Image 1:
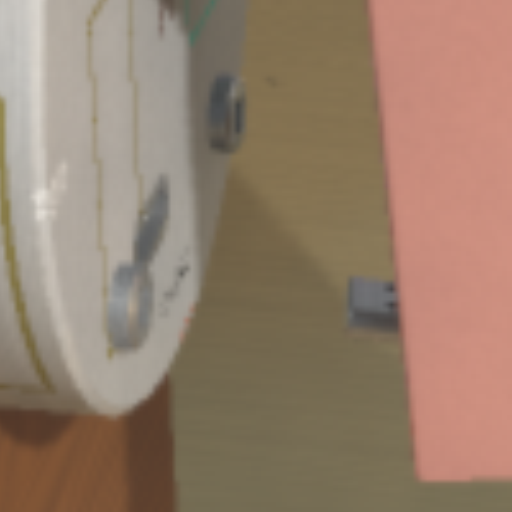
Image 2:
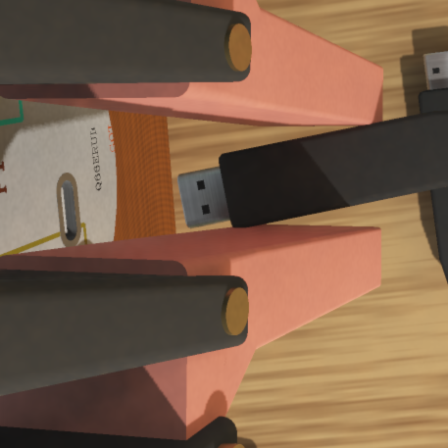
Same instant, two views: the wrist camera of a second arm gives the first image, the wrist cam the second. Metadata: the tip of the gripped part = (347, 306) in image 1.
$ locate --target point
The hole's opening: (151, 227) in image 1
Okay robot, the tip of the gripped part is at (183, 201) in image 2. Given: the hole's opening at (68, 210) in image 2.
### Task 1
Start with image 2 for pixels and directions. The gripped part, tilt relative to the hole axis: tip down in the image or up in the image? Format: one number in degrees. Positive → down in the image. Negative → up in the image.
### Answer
11.5

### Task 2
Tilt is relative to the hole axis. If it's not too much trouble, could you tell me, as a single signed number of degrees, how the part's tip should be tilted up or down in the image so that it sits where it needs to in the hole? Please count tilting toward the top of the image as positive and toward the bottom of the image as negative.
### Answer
+11.5°

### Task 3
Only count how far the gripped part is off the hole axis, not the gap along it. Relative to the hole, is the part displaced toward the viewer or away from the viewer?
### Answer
Away from the viewer

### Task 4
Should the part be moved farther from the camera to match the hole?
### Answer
No

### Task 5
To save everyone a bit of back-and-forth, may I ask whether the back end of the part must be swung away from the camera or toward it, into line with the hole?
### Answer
Toward

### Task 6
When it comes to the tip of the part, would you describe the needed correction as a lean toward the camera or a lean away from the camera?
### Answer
Away

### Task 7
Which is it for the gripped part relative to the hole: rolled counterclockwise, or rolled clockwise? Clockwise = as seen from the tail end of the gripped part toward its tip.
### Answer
clockwise

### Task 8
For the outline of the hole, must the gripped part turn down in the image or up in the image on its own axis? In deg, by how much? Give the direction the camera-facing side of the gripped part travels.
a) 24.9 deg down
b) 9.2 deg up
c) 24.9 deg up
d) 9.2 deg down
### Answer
d

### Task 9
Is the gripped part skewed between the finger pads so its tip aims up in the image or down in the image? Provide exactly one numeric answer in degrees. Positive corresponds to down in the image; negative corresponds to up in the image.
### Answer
12.1
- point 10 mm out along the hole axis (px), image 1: (282, 237)
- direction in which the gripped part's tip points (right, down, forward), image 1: [-0.99, -0.14, -0.03]
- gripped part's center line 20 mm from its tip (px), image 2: (316, 174)
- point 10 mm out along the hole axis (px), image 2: (135, 210)
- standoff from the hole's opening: 14.7 mm
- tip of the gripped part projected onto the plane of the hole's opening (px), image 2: (89, 202)
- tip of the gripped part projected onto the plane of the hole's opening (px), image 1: (155, 290)

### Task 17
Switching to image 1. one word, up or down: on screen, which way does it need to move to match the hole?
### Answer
up

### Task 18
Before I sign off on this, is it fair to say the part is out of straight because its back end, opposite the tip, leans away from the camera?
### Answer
Yes

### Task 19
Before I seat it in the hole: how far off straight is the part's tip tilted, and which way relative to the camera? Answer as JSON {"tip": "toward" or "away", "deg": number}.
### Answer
{"tip": "toward", "deg": 13.4}
